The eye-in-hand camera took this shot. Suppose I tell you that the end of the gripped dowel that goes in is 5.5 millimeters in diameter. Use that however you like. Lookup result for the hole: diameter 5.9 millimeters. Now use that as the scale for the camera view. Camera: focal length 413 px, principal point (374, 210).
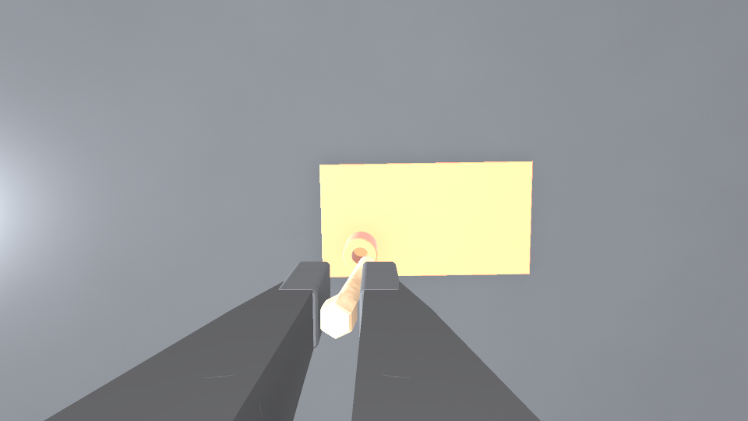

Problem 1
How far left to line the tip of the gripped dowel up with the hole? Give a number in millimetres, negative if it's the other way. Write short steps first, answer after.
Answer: Tip at (367, 263), hole at (359, 255)
Gap along the axis ≈ 7.6 mm
Pushed straight in, it lands at (367, 258)
Its miss has a component of 7.8 px right
Scale that way ≈ 2.86 px/mm
Offset = 7.8 / 2.86 = 2.7 mm
Final answer: +2.7
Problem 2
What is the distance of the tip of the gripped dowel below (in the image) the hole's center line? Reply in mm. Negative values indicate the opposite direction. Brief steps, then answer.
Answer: Tip at (367, 263), hole at (359, 255)
Gap along the axis ≈ 7.6 mm
Pushed straight in, it lands at (367, 258)
Its miss has a component of 3.0 px down in the image
Scale that way ≈ 2.81 px/mm
Offset = 3.0 / 2.81 = 1.1 mm
Final answer: +1.1
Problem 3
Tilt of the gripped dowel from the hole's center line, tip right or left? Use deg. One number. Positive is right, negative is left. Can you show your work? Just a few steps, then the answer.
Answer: Tip at (367, 263)
30 mm back along its center line: (347, 300)
If it were straight, that would be at (365, 292)
The difference has a component of 18.7 px left
At about 3.84 px/mm, that's 18.7 / 3.84 = 4.9 mm
Its back end leans asin(4.9 / 30) = 9° that way, so its tip points right
Final answer: +9
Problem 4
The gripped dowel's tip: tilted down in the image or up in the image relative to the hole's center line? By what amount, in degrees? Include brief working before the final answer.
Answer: Tip at (367, 263)
30 mm back along its center line: (347, 300)
If it were straight, that would be at (365, 292)
The difference has a component of 8.8 px down in the image
At about 3.73 px/mm, that's 8.8 / 3.73 = 2.4 mm
Its back end leans asin(2.4 / 30) = 5° that way, so its tip points up in the image
Final answer: 5° up
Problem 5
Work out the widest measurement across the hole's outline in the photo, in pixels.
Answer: 17
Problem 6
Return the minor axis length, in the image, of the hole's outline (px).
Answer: 16
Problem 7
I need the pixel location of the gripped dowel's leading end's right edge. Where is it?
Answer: (375, 264)
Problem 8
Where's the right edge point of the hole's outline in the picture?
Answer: (368, 255)
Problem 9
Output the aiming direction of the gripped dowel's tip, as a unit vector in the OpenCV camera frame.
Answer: [0.16, -0.19, 0.97]
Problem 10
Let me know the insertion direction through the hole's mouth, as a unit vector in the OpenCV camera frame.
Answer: [0.00, -0.11, 0.99]
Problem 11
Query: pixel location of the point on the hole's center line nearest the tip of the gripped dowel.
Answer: (359, 260)
